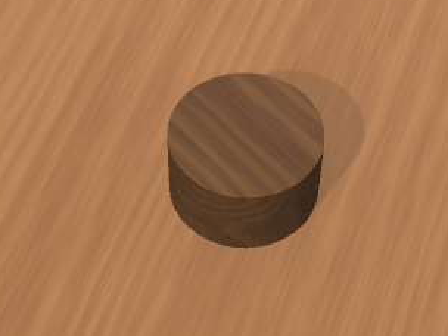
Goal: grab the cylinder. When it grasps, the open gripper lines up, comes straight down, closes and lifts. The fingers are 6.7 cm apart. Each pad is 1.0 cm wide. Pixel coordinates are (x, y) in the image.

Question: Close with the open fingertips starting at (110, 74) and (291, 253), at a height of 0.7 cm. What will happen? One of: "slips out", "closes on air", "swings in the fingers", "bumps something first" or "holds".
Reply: holds
